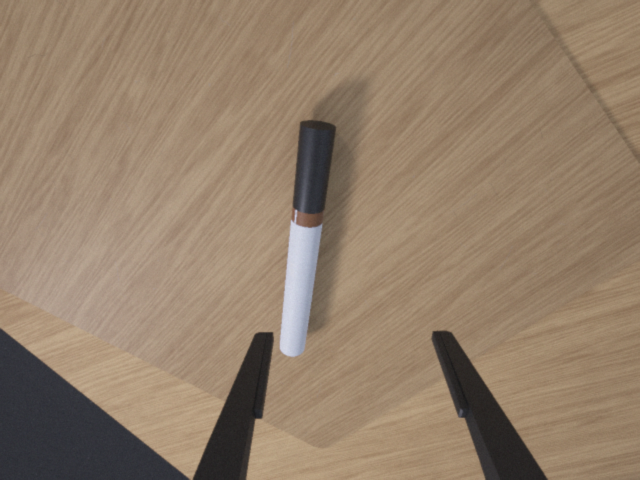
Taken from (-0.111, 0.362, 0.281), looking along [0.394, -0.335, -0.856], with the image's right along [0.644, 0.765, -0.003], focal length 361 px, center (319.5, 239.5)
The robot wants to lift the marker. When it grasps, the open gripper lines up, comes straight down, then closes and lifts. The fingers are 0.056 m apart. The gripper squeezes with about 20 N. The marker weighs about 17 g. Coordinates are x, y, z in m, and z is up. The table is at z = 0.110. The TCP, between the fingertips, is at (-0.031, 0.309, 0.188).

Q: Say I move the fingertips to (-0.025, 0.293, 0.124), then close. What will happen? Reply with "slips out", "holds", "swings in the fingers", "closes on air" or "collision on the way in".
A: slips out

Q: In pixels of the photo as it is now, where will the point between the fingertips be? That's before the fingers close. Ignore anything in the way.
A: (325, 264)

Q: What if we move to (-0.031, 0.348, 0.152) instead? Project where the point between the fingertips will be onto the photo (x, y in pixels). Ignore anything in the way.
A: (421, 224)

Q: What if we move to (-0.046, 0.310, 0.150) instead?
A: (325, 246)

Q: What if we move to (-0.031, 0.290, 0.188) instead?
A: (312, 357)

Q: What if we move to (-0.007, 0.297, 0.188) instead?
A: (363, 382)
